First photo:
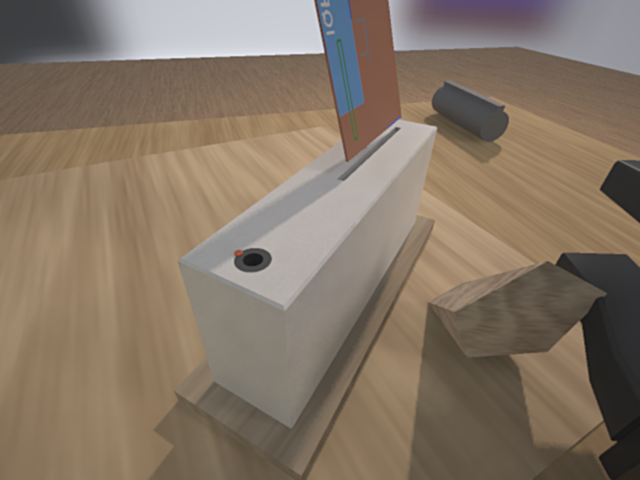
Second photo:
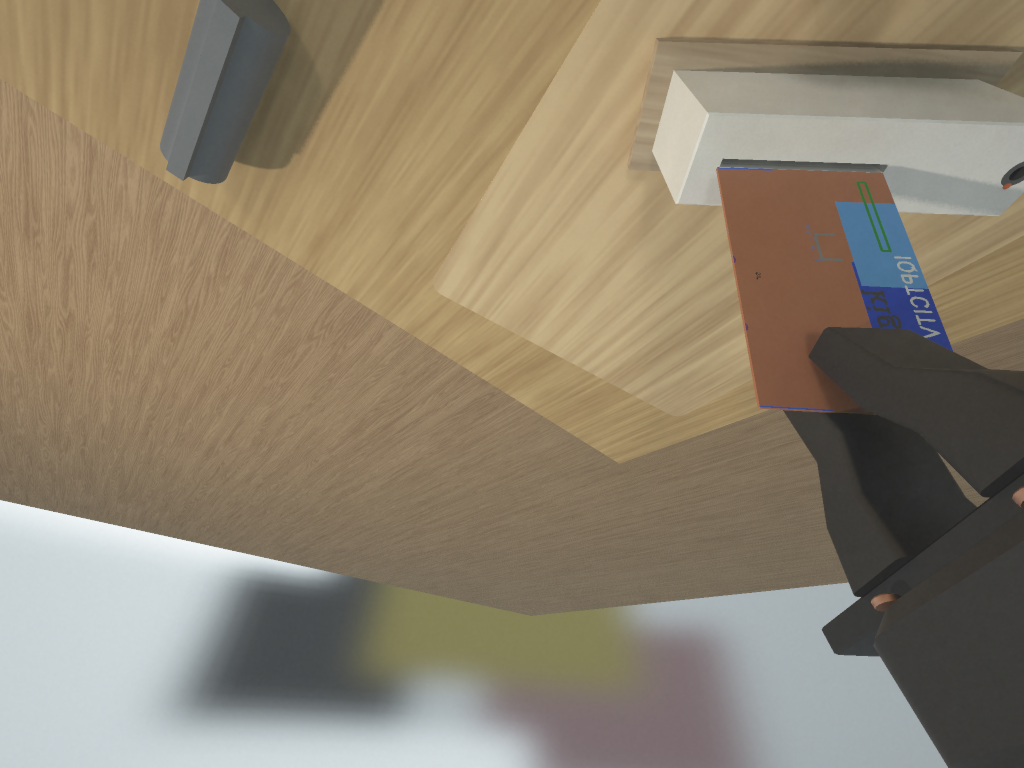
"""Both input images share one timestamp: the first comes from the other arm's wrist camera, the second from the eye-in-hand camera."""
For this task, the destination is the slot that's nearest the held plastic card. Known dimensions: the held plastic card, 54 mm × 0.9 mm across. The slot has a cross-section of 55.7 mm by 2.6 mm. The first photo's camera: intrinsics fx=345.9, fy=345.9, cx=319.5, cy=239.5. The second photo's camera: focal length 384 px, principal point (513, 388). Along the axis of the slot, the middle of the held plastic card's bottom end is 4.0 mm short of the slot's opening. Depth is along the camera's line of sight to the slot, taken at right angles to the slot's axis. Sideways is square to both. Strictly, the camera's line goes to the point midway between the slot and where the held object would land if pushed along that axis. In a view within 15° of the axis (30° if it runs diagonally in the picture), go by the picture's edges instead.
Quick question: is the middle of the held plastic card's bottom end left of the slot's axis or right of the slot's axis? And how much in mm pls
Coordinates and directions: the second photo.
left, 2 mm

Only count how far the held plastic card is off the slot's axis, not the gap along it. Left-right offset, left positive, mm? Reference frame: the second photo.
2 mm

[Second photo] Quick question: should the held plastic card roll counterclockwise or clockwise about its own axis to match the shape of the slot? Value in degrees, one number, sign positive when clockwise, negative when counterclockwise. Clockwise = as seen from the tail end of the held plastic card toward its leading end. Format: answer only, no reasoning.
1

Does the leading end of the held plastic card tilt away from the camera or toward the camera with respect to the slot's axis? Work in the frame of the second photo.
toward
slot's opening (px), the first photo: (373, 149)
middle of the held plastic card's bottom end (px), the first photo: (378, 136)
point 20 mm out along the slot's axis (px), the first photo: (380, 93)
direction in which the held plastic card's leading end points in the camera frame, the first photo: [0.23, 0.86, 0.47]
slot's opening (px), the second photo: (803, 165)
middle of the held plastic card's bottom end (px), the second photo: (798, 170)
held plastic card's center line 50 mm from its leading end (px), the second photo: (833, 295)
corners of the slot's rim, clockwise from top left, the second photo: (722, 158), (888, 164), (883, 172), (719, 166)
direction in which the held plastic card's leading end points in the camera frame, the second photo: [0.07, -0.93, 0.37]
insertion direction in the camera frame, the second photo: [0.05, -0.78, 0.62]
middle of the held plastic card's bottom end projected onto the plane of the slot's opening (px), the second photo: (793, 165)
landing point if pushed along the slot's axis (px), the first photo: (376, 146)
